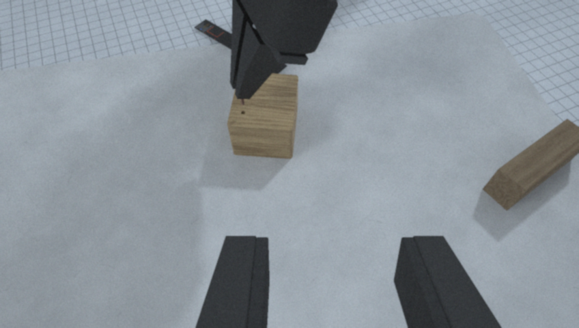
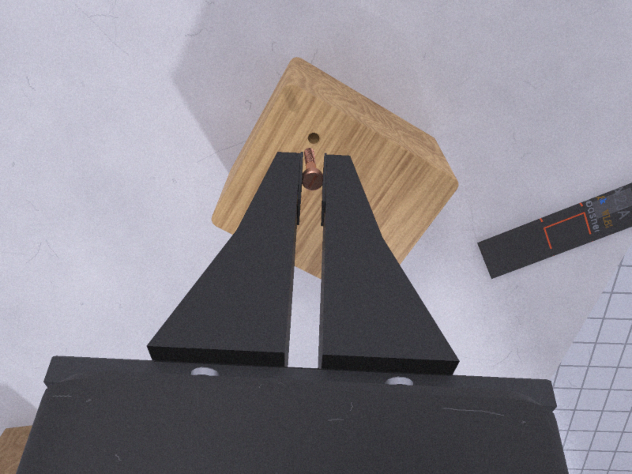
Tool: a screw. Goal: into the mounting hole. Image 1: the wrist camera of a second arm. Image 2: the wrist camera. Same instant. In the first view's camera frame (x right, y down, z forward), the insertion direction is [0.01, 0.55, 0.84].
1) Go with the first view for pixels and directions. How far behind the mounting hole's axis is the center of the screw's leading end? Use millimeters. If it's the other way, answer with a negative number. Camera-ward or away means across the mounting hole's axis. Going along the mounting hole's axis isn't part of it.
-1.0
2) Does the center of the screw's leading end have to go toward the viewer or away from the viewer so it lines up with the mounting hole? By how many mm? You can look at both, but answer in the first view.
1.0 mm away
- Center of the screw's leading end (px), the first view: [242, 104]
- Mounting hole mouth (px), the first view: [243, 112]
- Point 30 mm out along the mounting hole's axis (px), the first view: [239, 86]
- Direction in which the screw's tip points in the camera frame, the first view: [-0.02, 0.62, 0.78]
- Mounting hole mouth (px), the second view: [313, 138]
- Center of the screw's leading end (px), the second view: [309, 152]
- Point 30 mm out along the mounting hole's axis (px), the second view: [311, 174]
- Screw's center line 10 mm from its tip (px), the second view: [310, 166]
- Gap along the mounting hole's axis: 10.9 mm
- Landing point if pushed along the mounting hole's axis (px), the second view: [309, 140]
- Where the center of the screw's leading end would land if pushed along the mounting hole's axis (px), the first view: [244, 113]
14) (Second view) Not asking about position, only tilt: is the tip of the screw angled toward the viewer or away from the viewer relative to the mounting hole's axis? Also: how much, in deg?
3° toward
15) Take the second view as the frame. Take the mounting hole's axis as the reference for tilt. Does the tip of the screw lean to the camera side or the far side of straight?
It leans to the camera side, by 3°.
